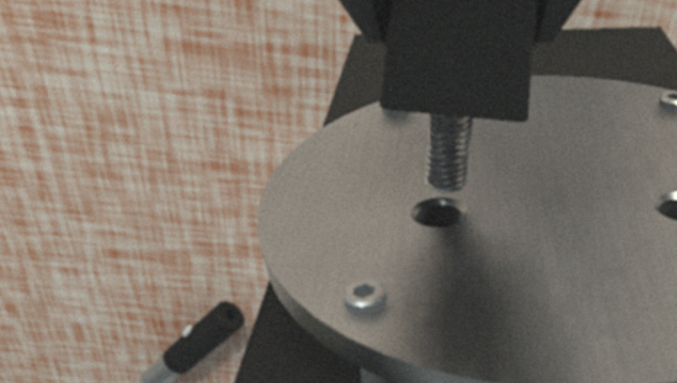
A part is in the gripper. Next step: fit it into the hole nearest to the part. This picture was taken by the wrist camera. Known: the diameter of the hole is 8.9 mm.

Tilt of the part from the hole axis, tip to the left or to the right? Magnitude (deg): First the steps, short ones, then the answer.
Tip at [445, 183]
20 mm back along its center line: [455, 78]
If it were straight, that would be at [441, 77]
The difference has a component of 14.3 px to the right
At about 5.9 px/mm, that's 14.3 / 5.9 = 2.4 mm
Its rear end leans asin(2.4 / 20) = 7° that way, so its tip points to the left
=> left, 7 degrees
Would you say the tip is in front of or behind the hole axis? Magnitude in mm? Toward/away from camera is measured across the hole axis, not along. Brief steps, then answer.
Tip at [445, 183], hole at [439, 212]
Gap along the axis ≈ 3.7 mm
Pushed straight in, it lands at [446, 200]
Its miss has a component of 11.3 px away from the viewer
Scale that way ≈ 2.72 px/mm
Offset = 11.3 / 2.72 = 4.2 mm
=> behind, 4.2 mm
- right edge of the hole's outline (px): [462, 211]
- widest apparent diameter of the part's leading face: 41 px
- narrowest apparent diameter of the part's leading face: 20 px
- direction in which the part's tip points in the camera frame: [-0.10, 0.75, 0.65]
